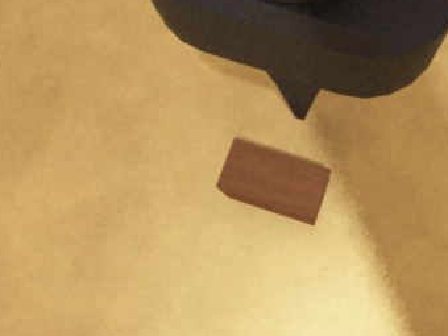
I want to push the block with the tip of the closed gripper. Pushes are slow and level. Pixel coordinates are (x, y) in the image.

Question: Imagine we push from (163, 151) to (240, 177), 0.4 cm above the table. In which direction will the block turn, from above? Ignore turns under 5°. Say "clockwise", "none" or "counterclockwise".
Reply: none
